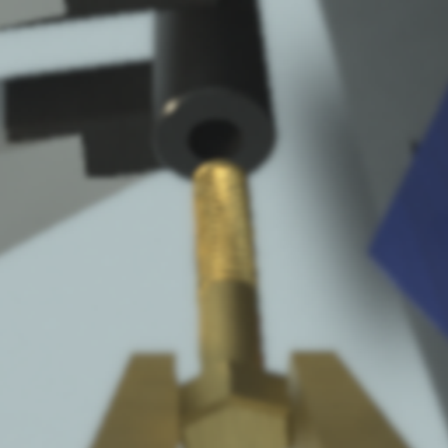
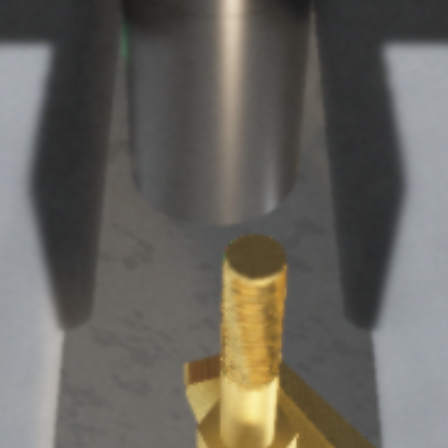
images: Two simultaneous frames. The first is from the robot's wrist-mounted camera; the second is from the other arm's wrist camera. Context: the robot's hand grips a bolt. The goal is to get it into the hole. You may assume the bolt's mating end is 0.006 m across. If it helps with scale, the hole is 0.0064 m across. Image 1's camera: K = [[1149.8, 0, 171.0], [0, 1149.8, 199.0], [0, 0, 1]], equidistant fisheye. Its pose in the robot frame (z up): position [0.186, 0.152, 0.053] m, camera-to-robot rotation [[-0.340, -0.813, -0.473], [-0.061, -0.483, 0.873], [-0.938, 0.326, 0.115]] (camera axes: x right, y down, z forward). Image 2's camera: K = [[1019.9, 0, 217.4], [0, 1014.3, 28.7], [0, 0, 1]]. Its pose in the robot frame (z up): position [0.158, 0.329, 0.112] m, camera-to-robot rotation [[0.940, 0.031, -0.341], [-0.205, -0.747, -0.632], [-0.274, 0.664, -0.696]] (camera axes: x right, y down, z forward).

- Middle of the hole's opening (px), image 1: (215, 140)
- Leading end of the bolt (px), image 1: (221, 182)
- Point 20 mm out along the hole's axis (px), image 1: (222, 267)
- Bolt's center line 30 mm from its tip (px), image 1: (235, 418)
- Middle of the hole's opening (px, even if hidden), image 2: (214, 166)
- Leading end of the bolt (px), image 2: (255, 256)
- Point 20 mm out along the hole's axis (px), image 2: (212, 316)
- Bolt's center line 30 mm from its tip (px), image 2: (246, 440)
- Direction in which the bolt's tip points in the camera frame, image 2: [0.01, -0.80, -0.60]
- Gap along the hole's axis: 12 mm
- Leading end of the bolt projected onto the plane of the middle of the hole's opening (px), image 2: (260, 164)
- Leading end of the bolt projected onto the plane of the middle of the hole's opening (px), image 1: (216, 113)
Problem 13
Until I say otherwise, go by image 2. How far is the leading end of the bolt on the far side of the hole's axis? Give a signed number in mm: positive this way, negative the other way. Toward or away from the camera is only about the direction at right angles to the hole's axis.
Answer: 0
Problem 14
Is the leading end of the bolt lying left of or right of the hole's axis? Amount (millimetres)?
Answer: Right, 4 mm
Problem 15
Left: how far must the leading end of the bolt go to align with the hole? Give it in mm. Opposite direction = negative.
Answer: +4
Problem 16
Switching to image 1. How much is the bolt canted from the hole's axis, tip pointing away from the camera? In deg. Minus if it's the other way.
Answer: 0
